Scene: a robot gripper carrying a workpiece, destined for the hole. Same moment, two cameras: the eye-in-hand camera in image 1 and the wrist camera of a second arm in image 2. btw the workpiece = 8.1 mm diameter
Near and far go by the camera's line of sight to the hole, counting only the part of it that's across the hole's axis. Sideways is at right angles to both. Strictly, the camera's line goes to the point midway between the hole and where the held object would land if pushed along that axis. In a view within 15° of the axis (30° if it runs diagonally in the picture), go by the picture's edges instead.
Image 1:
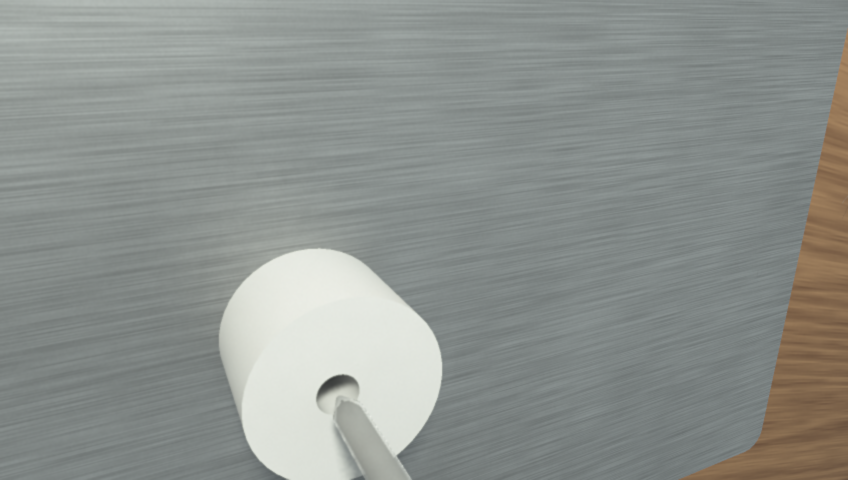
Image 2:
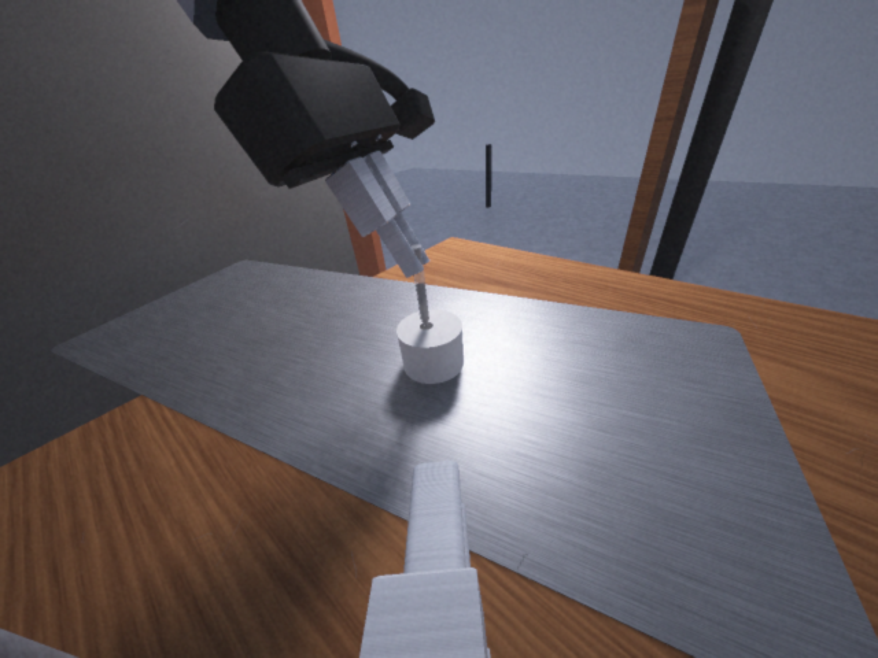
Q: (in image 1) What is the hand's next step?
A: It's lined up and straight, so guide it straight in.
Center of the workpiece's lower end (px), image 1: (339, 398)
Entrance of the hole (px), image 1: (338, 394)
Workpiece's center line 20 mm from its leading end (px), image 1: (366, 444)
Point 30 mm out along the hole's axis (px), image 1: (381, 466)
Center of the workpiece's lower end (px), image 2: (426, 326)
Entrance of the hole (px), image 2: (426, 325)
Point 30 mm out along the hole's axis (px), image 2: (422, 293)
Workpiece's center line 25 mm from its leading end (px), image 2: (422, 300)
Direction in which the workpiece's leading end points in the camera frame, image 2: [0.09, 0.82, 0.57]
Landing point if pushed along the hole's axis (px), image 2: (426, 326)
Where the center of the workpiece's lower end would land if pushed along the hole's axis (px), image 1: (339, 398)
